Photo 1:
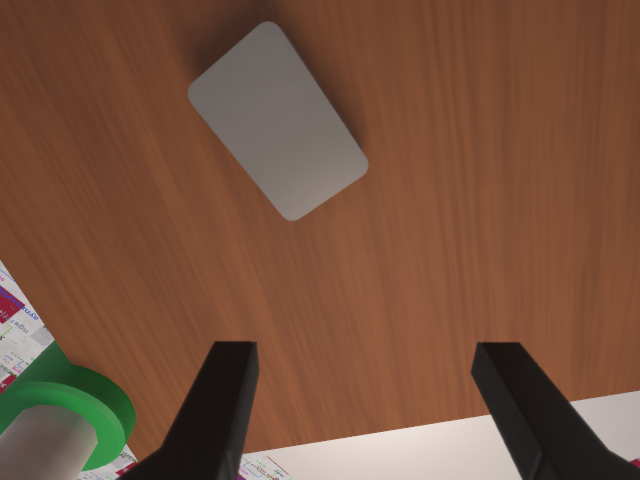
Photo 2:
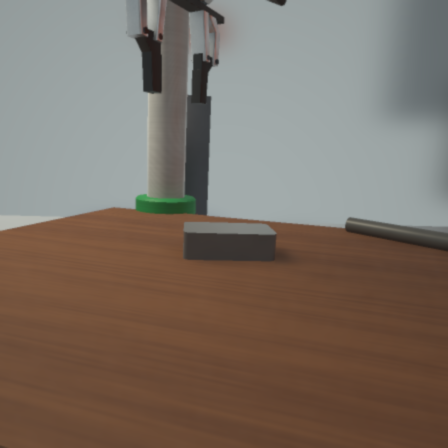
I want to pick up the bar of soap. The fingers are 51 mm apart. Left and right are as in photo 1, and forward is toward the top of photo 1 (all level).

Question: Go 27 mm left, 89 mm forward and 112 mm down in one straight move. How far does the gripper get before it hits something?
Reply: All the way
